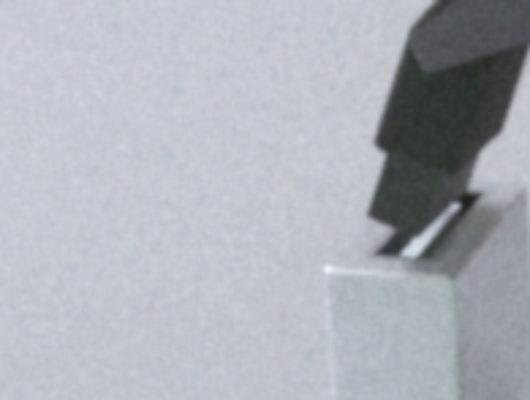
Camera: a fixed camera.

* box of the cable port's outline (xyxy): [372, 189, 484, 259]
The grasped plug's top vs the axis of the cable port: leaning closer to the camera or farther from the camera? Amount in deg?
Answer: 0.0°
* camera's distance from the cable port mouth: 25.8 cm
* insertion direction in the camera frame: [0.04, 0.98, 0.18]
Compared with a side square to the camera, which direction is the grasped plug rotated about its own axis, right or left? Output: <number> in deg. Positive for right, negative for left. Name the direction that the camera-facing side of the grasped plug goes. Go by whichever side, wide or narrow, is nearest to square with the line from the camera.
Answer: -10.3
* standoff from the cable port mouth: 4 mm
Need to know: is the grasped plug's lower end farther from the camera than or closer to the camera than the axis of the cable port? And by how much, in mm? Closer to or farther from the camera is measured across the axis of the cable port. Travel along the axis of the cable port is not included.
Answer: 4 mm closer
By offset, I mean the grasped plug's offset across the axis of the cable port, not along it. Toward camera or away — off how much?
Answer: 4 mm toward the camera.
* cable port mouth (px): (430, 222)
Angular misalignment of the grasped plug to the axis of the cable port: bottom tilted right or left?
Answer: left
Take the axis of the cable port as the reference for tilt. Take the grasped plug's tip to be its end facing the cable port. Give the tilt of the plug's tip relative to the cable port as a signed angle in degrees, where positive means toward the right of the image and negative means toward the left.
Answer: -20.3°
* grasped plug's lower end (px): (418, 204)
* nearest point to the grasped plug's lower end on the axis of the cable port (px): (429, 192)
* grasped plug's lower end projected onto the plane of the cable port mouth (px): (419, 234)
